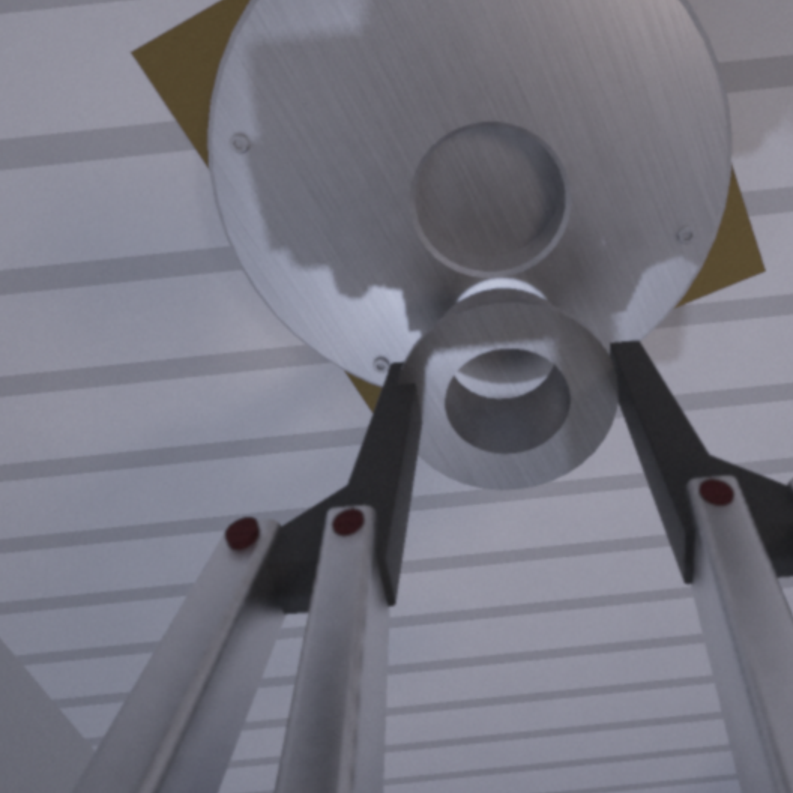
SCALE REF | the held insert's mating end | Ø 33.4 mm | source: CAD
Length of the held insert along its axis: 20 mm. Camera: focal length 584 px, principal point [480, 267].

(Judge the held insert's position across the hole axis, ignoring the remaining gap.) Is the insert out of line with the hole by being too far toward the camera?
No

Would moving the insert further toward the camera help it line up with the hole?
Yes
